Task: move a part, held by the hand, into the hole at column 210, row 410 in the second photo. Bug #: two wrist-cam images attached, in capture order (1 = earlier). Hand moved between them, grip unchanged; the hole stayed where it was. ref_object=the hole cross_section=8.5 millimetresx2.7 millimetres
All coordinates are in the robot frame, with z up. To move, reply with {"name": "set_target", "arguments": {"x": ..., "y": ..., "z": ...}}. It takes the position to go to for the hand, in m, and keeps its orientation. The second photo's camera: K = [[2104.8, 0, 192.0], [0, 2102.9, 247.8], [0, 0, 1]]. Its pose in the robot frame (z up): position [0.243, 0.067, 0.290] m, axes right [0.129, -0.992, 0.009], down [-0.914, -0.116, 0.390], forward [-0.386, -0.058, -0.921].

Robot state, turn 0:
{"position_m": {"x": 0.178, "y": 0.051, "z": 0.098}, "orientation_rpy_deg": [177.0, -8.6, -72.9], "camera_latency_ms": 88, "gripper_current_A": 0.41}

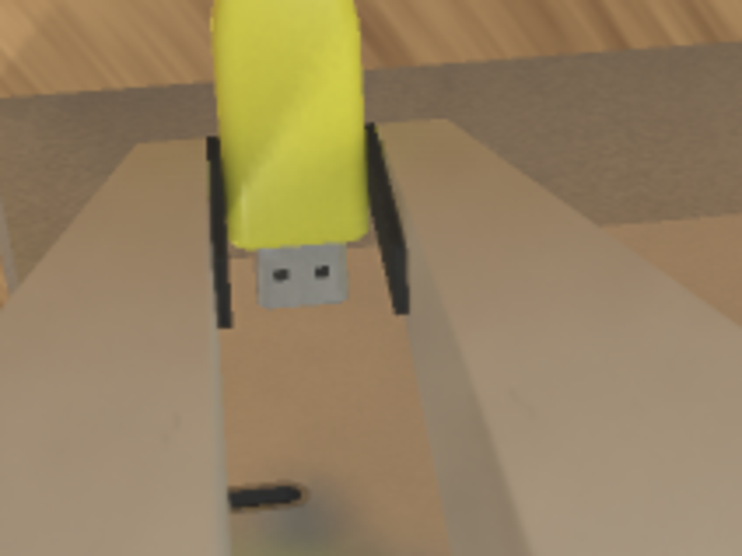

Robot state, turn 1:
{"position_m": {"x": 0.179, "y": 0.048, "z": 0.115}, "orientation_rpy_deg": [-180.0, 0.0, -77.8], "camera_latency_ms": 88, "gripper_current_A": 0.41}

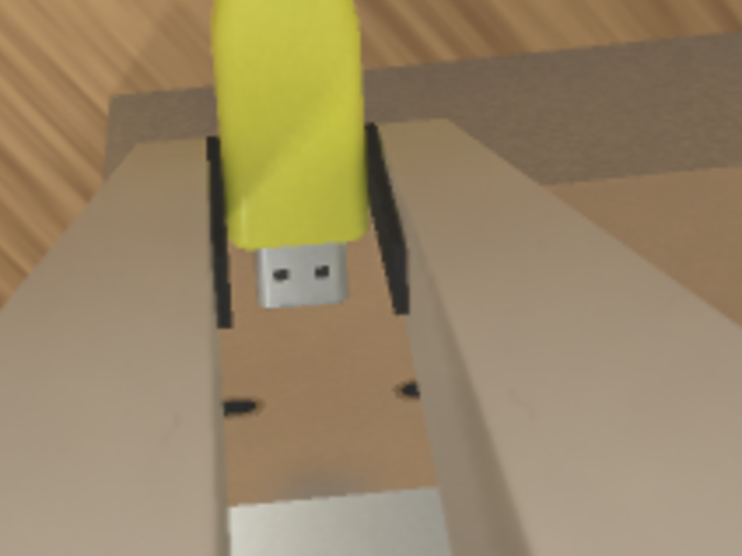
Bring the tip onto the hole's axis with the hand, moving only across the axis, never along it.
{"name": "set_target", "arguments": {"x": 0.177, "y": 0.057, "z": 0.115}}
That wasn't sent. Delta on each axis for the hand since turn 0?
{"x": 0.001, "y": -0.003, "z": 0.017}
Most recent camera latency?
88 ms
